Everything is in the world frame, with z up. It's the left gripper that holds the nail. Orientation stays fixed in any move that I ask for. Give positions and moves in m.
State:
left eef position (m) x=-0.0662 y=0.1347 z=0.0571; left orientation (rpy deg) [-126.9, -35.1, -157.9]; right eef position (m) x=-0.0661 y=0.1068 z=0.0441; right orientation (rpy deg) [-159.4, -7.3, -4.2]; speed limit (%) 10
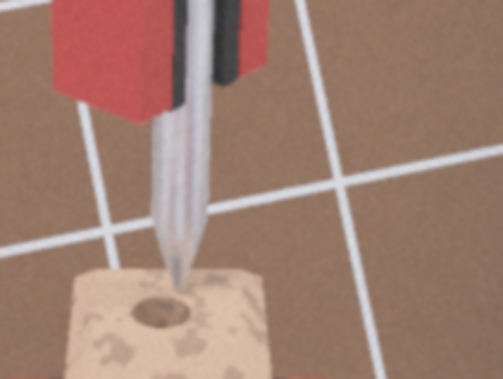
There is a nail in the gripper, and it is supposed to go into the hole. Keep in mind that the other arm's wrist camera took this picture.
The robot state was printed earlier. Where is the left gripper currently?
x=-0.0662 y=0.1347 z=0.0571
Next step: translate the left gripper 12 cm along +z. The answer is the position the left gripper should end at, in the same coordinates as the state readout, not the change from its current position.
x=-0.0662 y=0.1347 z=0.1771
